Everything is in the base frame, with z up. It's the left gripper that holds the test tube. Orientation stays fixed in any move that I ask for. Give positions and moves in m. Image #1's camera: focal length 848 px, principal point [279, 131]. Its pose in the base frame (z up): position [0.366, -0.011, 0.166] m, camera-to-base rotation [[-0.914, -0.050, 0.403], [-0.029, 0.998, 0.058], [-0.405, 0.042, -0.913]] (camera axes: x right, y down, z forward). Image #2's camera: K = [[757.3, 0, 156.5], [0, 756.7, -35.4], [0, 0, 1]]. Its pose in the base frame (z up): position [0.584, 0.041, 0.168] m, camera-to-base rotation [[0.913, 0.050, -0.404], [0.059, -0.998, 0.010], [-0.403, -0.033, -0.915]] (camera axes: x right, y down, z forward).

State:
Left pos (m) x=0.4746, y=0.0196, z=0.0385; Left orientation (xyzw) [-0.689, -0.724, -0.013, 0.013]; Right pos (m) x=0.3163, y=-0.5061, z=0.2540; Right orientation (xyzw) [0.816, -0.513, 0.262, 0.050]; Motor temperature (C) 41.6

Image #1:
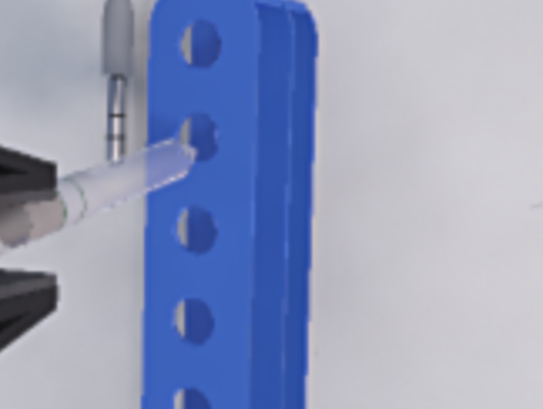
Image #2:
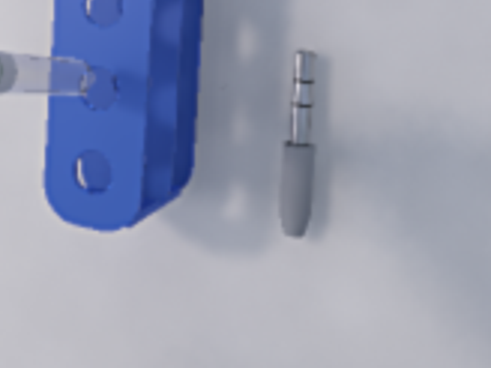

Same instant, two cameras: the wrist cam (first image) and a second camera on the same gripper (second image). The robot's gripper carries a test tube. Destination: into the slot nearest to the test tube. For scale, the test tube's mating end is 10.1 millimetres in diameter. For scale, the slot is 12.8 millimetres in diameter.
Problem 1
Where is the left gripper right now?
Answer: x=0.4746, y=0.0196, z=0.0385

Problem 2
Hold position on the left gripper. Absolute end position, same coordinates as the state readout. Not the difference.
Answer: x=0.4746, y=0.0196, z=0.0385

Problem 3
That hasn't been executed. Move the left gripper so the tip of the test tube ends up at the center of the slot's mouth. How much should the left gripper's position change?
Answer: x=0.0006, y=-0.0036, z=-0.0035
